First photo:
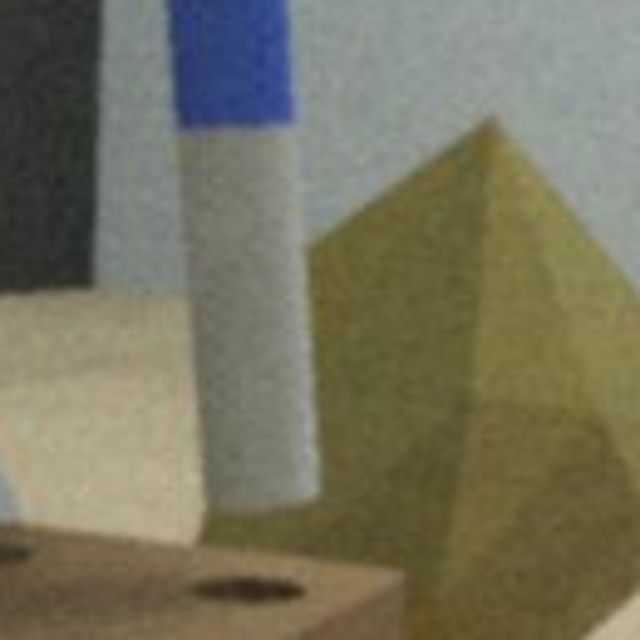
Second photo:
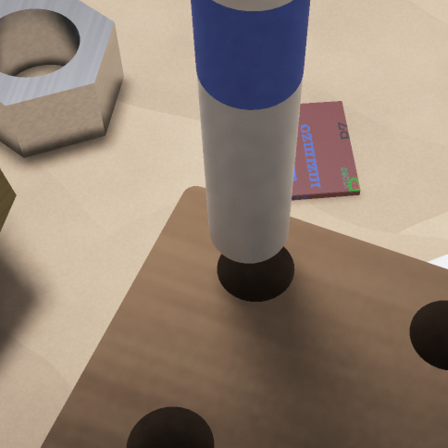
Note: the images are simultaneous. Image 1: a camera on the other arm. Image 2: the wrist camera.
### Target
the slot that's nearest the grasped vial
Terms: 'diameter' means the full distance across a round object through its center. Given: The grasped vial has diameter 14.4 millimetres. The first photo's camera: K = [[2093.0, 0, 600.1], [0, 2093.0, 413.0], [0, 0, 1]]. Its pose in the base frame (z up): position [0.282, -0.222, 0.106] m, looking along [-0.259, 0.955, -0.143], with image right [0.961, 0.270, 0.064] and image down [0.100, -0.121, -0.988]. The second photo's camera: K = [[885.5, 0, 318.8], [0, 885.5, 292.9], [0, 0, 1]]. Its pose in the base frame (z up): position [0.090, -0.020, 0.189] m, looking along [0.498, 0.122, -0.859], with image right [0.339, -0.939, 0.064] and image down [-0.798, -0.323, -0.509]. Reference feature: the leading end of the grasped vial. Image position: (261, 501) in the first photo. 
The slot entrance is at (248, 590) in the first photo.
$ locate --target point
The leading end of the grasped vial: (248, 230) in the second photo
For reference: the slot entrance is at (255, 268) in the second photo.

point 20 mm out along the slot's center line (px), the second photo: (256, 206)
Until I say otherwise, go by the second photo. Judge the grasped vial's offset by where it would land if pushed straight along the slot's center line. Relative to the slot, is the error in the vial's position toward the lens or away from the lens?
Away from the lens
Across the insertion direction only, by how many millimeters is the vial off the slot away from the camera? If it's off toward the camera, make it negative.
+1.1 mm
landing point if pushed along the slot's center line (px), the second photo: (249, 263)
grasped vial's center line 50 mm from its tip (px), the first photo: (233, 96)
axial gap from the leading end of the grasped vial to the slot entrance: 11.2 mm
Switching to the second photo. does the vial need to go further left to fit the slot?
no
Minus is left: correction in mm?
1.3 mm
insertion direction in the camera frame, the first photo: [-0.06, 0.99, 0.14]
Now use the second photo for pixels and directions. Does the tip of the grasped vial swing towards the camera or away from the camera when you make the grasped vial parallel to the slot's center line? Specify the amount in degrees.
towards, 6.1°
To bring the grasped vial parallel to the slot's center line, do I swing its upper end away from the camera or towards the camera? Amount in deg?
away, 6.1°
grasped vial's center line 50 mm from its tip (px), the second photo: (250, 47)
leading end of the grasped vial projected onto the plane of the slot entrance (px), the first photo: (257, 588)
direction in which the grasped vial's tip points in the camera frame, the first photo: [0.04, 0.99, 0.16]
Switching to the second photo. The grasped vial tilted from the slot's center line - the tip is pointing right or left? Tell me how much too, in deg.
left, 0.5°
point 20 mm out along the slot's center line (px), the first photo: (254, 432)
